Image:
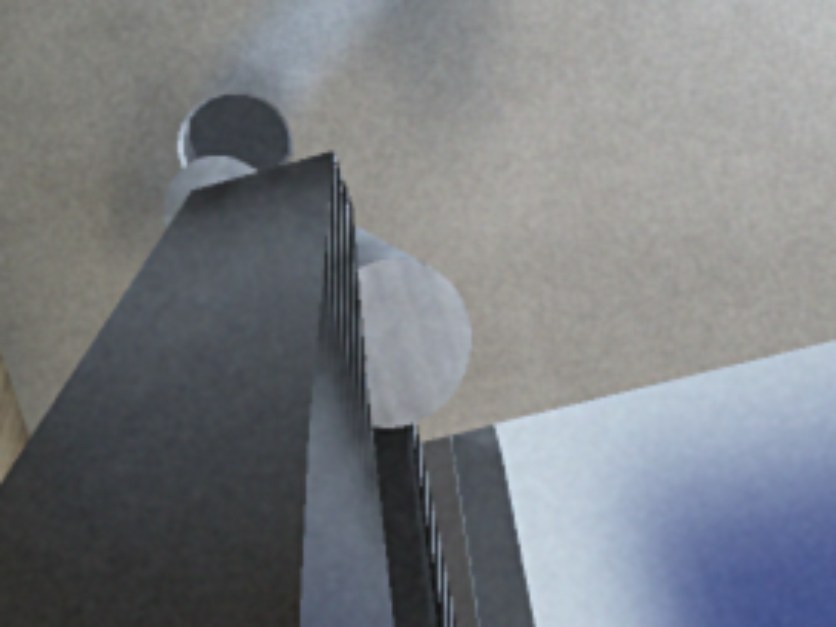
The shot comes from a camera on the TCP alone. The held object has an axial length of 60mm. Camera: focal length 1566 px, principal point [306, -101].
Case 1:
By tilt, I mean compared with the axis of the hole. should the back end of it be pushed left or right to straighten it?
left
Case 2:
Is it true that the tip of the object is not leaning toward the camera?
Yes
